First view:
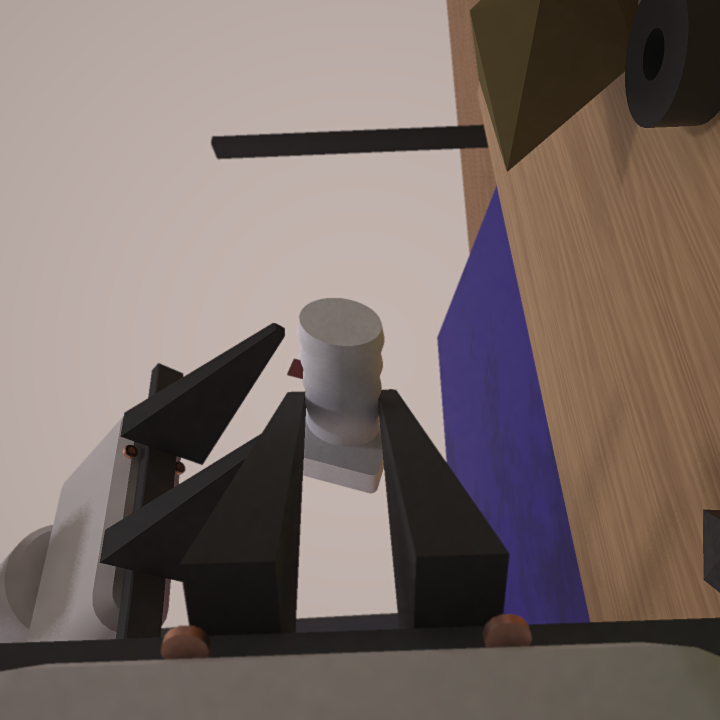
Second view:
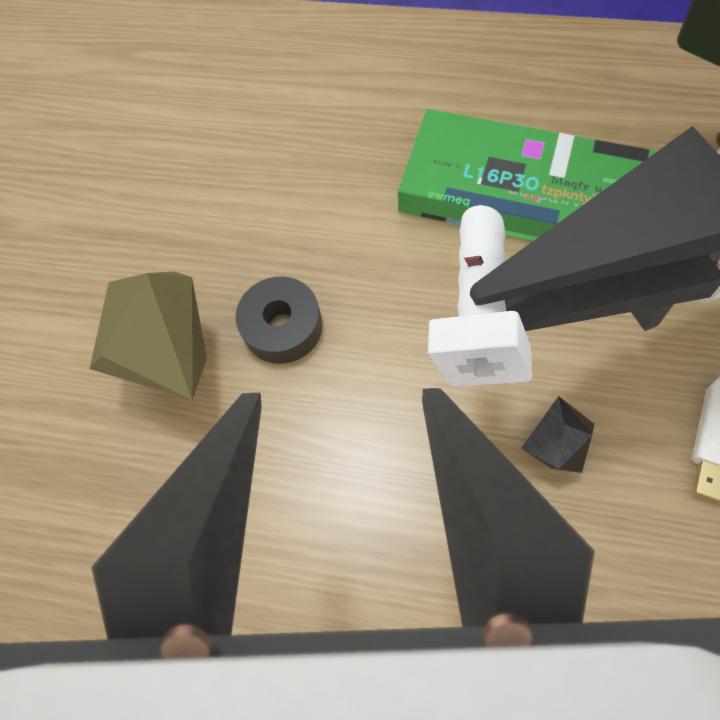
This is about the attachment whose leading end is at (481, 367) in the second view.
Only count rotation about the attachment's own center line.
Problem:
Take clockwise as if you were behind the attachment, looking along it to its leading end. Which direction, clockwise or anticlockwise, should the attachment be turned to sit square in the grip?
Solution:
Anticlockwise

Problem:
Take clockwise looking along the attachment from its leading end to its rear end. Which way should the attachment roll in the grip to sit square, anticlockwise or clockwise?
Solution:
Clockwise

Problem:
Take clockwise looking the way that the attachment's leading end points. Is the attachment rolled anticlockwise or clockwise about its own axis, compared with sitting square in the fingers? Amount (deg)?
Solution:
Clockwise, 18°

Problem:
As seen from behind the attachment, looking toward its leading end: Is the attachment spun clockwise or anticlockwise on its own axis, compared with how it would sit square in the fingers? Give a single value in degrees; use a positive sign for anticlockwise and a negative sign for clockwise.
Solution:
-18
